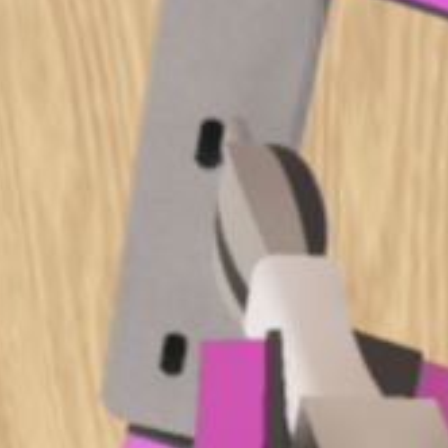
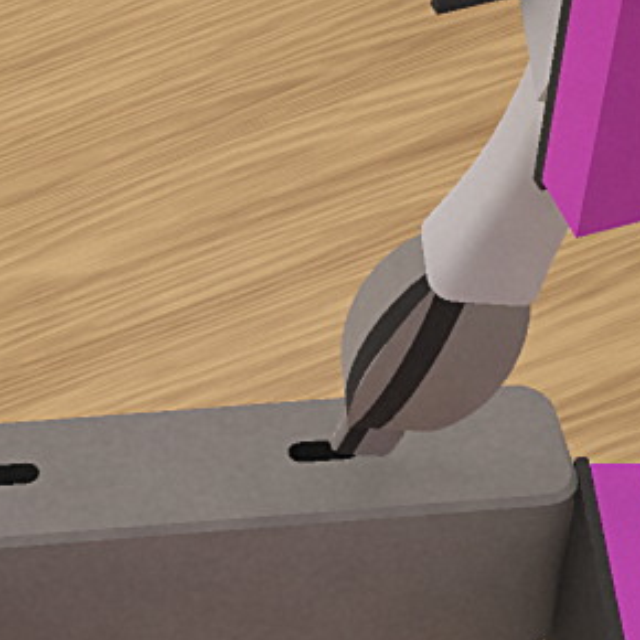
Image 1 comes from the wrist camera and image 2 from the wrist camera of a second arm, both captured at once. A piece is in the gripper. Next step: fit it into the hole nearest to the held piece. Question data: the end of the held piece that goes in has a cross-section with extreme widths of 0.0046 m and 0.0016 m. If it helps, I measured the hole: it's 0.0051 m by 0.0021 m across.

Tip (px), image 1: [232, 141]
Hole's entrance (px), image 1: [210, 144]
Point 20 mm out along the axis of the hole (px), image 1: [160, 309]
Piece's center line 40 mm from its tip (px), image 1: [341, 432]
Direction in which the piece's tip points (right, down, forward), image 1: [-0.22, -0.53, 0.82]
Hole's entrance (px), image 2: [323, 450]
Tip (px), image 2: [361, 445]
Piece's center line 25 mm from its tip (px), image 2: [487, 247]
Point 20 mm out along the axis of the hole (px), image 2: [334, 226]
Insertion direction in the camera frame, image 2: [0.02, 0.71, 0.70]
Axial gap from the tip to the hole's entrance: 2.0 mm
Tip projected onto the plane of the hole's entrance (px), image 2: [359, 465]
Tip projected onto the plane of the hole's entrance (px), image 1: [237, 126]
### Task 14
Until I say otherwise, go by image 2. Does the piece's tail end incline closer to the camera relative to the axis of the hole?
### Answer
Yes
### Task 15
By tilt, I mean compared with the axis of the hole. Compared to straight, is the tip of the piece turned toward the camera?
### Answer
No
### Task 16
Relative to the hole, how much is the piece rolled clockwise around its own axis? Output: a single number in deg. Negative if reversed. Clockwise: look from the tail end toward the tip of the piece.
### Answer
0
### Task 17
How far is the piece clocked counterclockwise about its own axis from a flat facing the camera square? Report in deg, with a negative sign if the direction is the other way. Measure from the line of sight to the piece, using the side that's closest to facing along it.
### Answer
34
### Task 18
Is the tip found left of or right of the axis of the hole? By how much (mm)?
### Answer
Right, 2.6 mm
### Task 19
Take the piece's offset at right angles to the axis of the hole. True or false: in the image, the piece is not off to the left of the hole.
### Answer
True
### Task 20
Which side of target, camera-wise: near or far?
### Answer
Near.
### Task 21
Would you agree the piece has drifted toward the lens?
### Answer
Yes
